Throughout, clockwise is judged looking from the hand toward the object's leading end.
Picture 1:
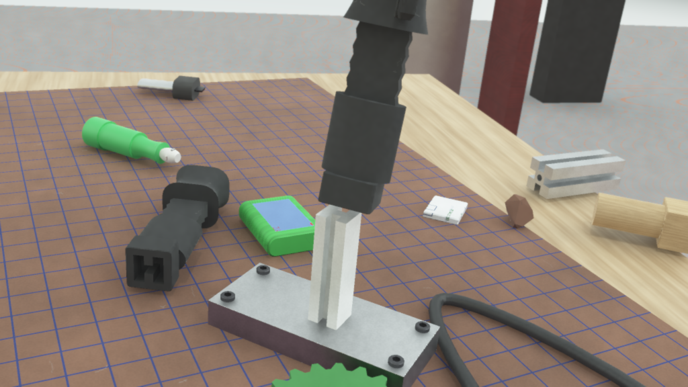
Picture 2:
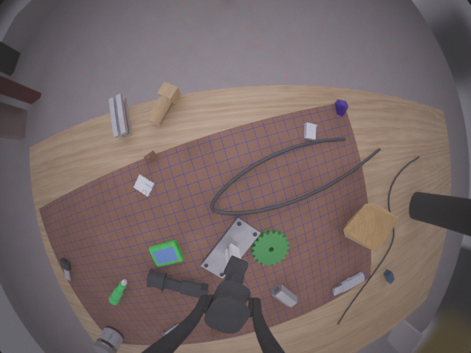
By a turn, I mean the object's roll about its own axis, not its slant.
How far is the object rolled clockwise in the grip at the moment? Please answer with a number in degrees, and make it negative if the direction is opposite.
23
